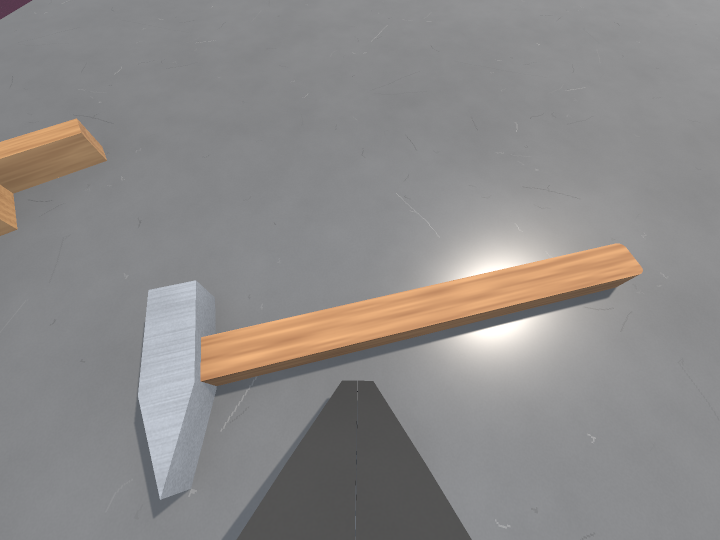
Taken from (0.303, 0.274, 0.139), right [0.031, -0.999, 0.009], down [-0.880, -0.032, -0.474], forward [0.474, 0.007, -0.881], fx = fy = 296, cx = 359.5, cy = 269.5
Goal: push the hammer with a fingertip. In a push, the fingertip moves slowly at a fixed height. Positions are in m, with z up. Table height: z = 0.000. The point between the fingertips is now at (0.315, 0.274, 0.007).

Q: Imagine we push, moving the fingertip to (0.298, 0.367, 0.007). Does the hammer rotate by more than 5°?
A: Yes.

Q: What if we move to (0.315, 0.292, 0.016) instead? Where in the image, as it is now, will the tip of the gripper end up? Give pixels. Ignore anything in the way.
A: (311, 392)
